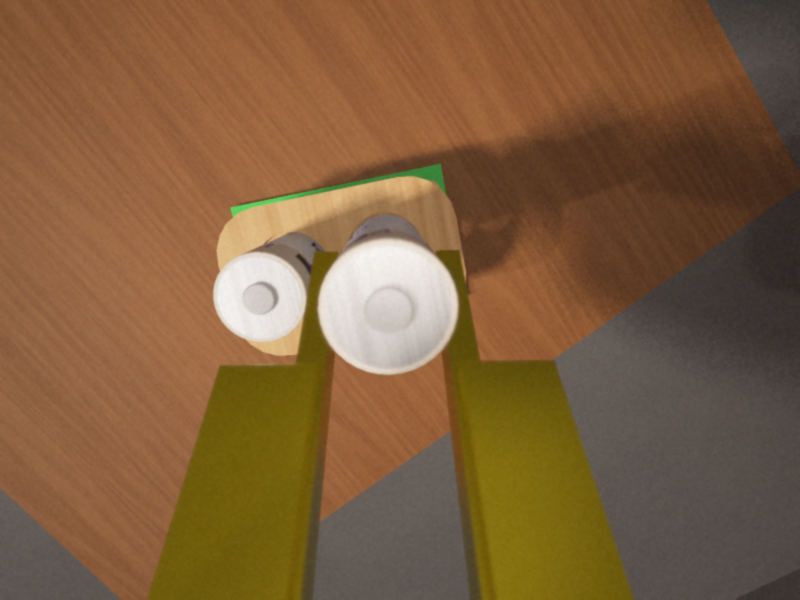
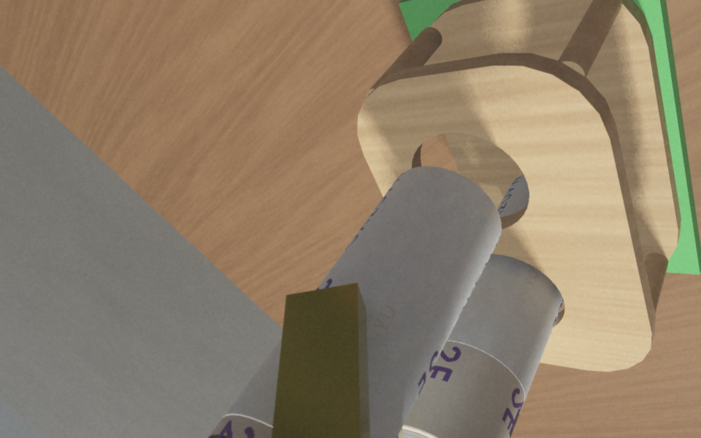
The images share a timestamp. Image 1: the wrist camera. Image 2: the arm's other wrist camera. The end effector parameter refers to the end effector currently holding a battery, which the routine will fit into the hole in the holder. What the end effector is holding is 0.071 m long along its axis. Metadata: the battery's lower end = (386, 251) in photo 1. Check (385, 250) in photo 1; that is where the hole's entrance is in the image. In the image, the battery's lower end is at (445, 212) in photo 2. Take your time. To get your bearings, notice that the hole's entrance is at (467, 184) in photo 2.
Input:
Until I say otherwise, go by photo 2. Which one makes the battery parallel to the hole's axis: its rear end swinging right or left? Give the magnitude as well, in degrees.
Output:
0 degrees
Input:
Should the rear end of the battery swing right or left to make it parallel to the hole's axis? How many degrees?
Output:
0 degrees
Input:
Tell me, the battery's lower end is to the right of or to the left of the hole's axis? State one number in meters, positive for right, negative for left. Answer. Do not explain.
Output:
-0.0009
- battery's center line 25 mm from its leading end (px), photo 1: (387, 264)
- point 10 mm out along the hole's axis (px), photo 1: (385, 254)
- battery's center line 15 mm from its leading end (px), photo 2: (409, 270)
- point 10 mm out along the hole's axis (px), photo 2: (446, 218)
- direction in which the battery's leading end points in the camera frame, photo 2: [0.49, -0.64, 0.60]
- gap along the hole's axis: 0.0087 m
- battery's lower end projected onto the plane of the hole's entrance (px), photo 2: (463, 182)
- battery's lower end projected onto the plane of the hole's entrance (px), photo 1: (386, 247)
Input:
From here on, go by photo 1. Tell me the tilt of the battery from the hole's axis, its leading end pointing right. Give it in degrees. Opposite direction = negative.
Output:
0
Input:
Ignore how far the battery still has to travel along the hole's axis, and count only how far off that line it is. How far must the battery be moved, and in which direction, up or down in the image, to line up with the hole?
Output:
0.8 mm down
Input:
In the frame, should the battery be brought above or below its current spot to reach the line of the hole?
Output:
Below
